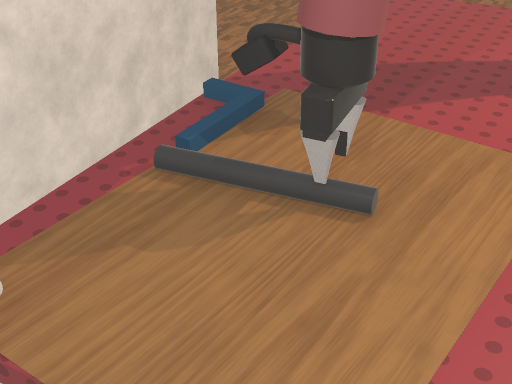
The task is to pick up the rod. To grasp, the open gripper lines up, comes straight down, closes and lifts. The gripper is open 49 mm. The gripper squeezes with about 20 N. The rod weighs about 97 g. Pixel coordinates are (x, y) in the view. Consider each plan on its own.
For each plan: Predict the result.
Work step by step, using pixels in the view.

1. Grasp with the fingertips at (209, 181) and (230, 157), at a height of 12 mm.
Way in: clear.
The fingers overlap it by 13 mm from their tips.
Width at the pads: 24 mm
Once gripped, the pads press on it head-on.
Weight: about 97 g
Center of mass: (261, 177), 44 mm horizontally from the middle of where it's gripped
The pads can hold that.
Answer: It's held firmly, and lifts cleanly.

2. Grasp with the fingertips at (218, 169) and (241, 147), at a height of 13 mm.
Way in: a finger hits the rod at (213, 157).
Answer: A finger hits the rod on the way in.

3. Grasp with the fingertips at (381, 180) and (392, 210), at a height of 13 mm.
Way in: clear.
Between the pads: nothing. They close 2 mm to the side of it.
Answer: The fingers miss it, and close on air.

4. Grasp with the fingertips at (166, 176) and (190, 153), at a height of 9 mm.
Way in: clear.
The fingers overlap it by 16 mm from their tips.
Width at the pads: 24 mm
Once gripped, the pads press on it head-on.
Weight: about 97 g
Center of mass: (261, 177), 87 mm horizontally from the middle of where it's gripped
The pads can hold that.
Answer: It's held firmly, and lifts cleanly.

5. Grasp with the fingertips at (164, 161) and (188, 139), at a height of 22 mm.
Way in: clear.
The fingers overlap it by 3 mm from their tips.
They meet a corner or a slope.
That's too steep for friction to hold.
Answer: It slips out of the fingers as they lift.
